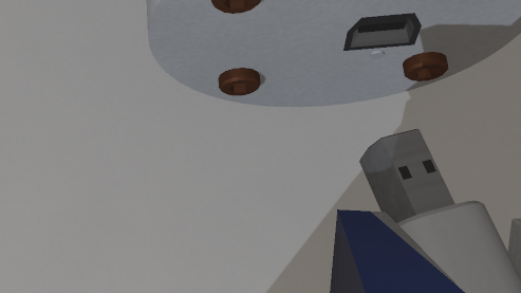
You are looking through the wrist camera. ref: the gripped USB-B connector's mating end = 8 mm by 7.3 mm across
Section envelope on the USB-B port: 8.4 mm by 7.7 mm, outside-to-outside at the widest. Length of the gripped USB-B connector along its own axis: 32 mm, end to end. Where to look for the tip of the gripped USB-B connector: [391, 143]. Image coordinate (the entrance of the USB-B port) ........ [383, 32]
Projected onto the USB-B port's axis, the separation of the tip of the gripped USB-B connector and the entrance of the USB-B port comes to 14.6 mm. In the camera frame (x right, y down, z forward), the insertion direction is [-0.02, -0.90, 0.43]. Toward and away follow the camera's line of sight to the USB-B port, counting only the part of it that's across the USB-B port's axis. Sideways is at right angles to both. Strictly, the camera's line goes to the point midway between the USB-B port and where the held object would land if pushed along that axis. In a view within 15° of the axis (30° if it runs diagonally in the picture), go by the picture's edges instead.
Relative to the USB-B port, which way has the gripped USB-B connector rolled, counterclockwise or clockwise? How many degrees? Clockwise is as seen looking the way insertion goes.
Clockwise, 9°
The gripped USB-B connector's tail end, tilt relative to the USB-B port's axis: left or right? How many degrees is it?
Right, 14°
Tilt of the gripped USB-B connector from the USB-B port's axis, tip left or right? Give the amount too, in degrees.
Left, 14°
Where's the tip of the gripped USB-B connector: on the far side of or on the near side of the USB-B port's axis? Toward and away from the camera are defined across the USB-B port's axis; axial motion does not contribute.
Far side
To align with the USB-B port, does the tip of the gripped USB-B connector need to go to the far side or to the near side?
Near side
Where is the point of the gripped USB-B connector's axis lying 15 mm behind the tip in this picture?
[437, 242]
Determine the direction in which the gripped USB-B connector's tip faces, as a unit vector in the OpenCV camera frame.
[-0.26, -0.86, 0.45]
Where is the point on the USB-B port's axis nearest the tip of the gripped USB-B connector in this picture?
[400, 126]
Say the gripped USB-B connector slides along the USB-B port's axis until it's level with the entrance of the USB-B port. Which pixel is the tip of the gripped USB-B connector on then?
[375, 52]
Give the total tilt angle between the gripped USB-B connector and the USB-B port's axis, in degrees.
14°
